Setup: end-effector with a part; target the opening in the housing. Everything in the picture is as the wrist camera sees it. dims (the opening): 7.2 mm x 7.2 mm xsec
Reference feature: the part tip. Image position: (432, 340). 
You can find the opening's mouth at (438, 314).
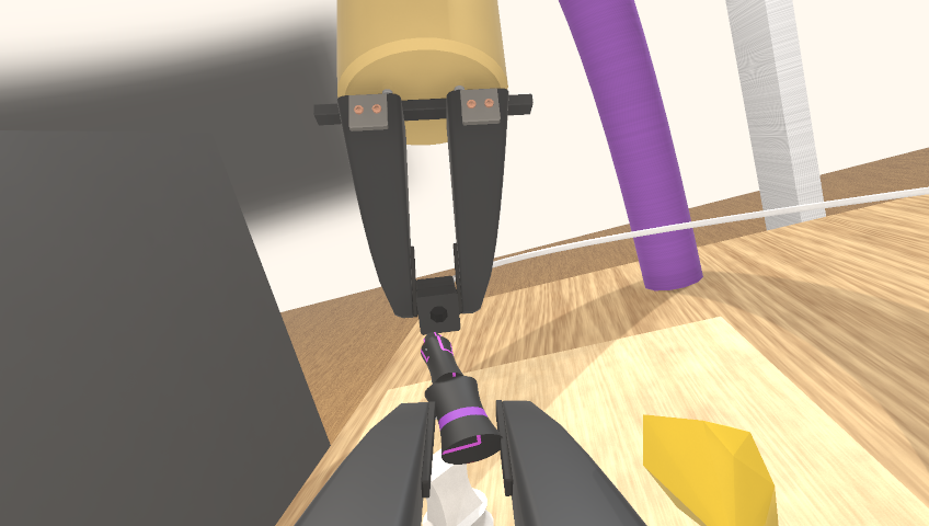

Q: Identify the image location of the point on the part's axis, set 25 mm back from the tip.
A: (445, 374)

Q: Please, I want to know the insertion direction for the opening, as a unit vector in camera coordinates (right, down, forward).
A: [-0.10, -0.29, 0.95]

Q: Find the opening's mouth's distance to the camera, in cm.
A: 21.3 cm

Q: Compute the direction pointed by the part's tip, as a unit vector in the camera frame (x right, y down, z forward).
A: [-0.22, -0.29, 0.93]

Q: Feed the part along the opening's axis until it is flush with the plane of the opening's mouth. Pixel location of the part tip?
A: (429, 308)

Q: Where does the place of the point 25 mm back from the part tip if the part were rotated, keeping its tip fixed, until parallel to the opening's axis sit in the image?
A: (435, 375)

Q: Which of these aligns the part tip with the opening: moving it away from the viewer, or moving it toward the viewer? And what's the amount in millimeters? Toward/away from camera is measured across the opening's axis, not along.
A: 3 mm away

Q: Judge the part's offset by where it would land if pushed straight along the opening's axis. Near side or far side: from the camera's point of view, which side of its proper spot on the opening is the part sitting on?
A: Near side

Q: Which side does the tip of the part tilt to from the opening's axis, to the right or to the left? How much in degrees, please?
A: 6.9° left

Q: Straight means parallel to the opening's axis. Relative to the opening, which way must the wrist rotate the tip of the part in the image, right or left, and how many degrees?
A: Right, 6.9 degrees
